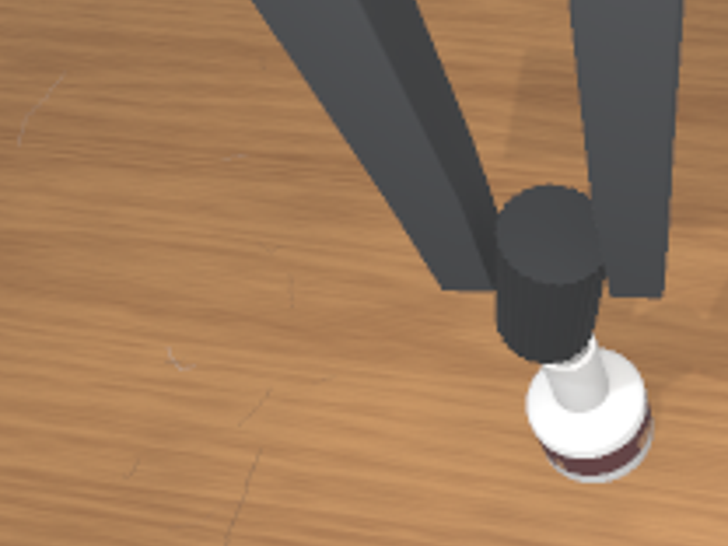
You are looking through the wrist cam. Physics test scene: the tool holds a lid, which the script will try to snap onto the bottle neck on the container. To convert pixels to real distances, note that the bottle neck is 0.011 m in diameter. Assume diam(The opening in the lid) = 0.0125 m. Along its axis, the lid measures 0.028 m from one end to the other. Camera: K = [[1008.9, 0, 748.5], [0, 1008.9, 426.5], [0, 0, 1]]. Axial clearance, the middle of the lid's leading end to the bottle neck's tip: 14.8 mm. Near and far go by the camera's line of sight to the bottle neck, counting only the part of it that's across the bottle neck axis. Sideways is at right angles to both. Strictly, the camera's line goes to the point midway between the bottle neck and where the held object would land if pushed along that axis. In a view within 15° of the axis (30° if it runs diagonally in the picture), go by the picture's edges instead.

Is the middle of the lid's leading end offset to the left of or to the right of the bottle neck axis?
Left

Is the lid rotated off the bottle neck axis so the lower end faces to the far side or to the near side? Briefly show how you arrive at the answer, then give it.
Lower end at [546, 319]
20 mm back along its center line: [551, 261]
If it were straight, that would be at [517, 247]
The difference has a component of 21.0 px to the near side
At about 5.37 px/mm, that's 21.0 / 5.37 = 3.9 mm
Its top leans asin(3.9 / 20) = 11° that way, so its lower end points to the far side
Answer: Far side

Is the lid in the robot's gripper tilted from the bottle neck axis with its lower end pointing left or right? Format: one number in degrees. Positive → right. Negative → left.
-11

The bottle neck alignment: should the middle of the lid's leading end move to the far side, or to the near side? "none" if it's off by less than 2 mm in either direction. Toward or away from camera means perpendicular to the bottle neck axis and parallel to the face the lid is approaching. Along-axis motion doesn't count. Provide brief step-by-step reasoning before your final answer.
Lower end at [546, 319], bottle neck at [565, 344]
Gap along the axis ≈ 14.8 mm
Pushed straight on, it lands at [563, 364]
Its miss has a component of 18.0 px to the near side
Scale that way ≈ 4.67 px/mm
Offset = 18.0 / 4.67 = 3.9 mm
Answer: Far side
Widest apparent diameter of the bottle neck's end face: 61 px
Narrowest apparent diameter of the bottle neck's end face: 50 px
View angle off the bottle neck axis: 33°
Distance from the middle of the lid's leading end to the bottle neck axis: 4.2 mm
